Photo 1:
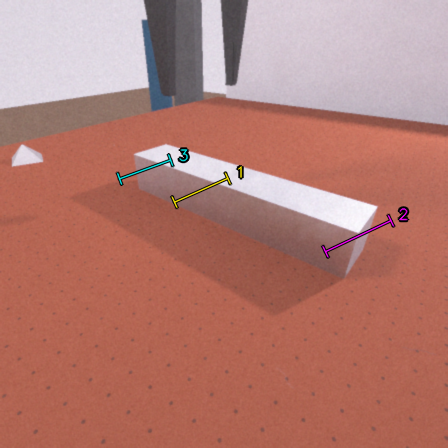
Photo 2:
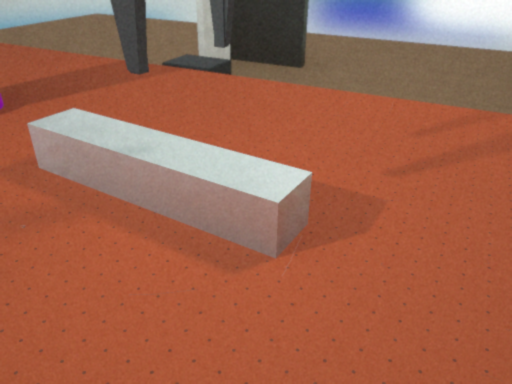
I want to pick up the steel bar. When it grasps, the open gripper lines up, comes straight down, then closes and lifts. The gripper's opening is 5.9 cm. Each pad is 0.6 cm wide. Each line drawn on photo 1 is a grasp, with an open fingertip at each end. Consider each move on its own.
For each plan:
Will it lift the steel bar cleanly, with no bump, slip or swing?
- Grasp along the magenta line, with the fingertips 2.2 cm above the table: No.
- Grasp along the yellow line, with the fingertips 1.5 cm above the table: No.
